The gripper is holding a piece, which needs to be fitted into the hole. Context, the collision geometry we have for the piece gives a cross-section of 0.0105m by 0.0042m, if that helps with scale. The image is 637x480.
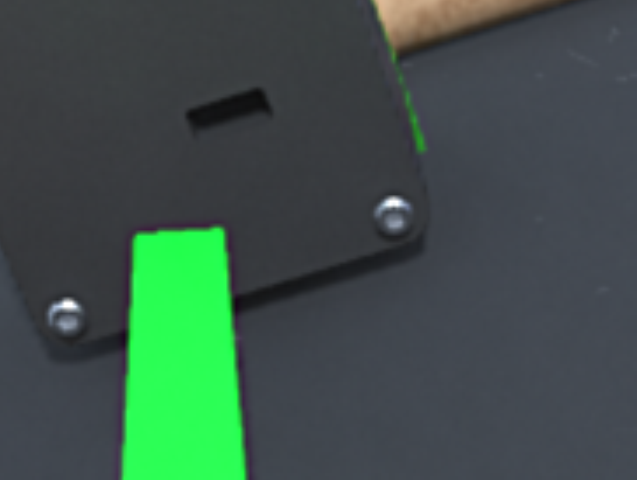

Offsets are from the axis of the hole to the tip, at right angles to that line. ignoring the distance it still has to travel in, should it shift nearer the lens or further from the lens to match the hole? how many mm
nearer the lens, 3.9 mm

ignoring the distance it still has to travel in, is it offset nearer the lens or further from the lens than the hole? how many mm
further from the lens, 3.9 mm

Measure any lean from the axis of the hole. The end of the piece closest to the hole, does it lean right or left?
It leans left.

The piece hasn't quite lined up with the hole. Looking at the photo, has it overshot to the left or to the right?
It has overshot to the left.

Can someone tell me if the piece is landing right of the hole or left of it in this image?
It's landing left of it.

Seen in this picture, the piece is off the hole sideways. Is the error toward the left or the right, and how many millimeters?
Toward the left, 4.3 mm

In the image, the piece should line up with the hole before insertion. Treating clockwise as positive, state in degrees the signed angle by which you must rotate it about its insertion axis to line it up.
-17.5°

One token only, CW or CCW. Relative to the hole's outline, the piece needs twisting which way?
CCW

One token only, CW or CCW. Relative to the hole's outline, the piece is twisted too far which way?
CW

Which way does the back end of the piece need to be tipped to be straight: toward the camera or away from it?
The back end needs to be tipped away from the camera.
